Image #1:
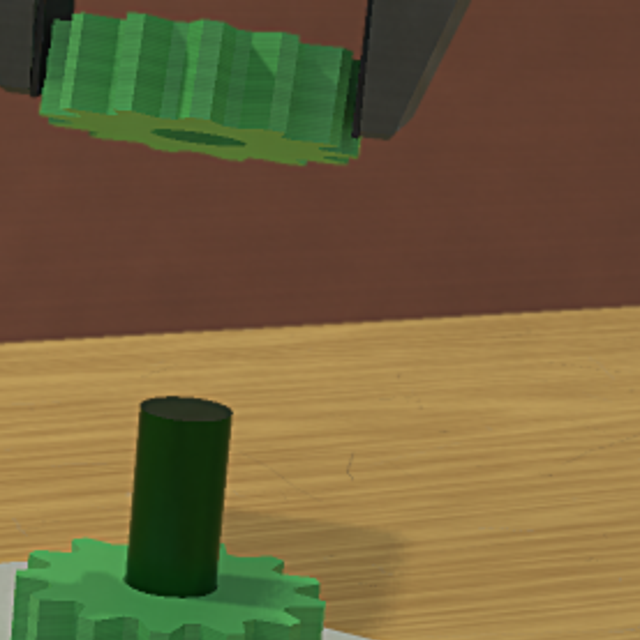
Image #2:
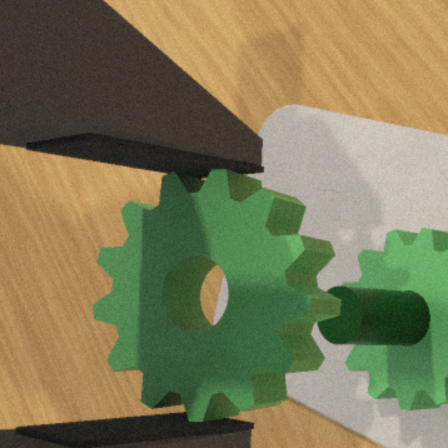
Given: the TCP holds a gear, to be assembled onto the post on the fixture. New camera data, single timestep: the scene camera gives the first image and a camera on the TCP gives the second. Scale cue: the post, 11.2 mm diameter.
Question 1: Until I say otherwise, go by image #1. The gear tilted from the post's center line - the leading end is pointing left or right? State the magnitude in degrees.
left, 3.3°
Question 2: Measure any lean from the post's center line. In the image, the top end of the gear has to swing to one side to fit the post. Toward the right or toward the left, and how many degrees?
Toward the left, 3.3°
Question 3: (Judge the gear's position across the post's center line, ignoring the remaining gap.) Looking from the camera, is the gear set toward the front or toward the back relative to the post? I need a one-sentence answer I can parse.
It is set toward the back.
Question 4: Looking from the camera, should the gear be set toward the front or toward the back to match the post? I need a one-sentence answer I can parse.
It should be set toward the front.
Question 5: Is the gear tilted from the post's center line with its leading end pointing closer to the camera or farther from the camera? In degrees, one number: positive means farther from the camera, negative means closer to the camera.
-16.8
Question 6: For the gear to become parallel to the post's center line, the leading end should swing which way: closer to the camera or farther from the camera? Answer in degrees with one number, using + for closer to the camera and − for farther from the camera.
-16.8
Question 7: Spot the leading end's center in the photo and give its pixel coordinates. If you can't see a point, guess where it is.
(198,137)
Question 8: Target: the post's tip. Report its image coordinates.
(186,408)
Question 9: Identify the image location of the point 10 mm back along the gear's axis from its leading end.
(210,54)
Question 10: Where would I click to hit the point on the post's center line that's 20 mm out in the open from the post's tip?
(200,246)
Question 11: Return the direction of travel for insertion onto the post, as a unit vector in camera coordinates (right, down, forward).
[-0.06, 0.95, 0.31]
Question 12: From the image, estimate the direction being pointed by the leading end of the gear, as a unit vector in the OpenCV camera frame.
[-0.14, 0.99, 0.03]
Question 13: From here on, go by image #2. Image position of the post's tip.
(338,315)
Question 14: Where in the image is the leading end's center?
(231,296)
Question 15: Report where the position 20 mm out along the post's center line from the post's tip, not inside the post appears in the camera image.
(265,312)
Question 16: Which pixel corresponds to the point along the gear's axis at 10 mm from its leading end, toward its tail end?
(198,294)
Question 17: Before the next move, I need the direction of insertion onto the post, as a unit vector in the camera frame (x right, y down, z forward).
[0.69, 0.04, 0.72]
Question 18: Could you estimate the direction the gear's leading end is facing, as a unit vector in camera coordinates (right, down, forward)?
[0.45, 0.03, 0.89]
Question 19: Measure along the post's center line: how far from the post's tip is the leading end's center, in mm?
32.2 mm
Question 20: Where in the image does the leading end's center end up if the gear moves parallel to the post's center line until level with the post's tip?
(356,303)
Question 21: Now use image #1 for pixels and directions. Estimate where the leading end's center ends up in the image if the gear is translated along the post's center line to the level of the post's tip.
(174,398)
